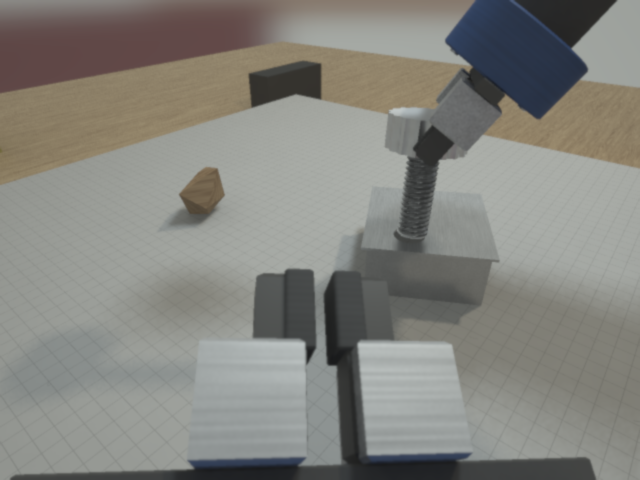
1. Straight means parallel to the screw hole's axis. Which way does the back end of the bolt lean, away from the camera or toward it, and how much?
Away from the camera, 8 degrees.

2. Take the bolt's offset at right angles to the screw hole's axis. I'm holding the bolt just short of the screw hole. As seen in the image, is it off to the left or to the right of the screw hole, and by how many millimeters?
To the right, 1.5 mm

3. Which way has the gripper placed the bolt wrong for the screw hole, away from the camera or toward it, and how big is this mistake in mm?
Toward the camera, 4.8 mm.

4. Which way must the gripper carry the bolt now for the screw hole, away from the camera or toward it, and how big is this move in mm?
Away from the camera, 4.8 mm.

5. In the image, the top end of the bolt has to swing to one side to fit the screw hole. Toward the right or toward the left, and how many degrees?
Toward the left, 2°

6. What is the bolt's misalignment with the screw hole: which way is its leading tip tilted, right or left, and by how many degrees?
Left, 2 degrees

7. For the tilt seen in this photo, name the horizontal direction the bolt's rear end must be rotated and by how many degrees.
Left, 2°
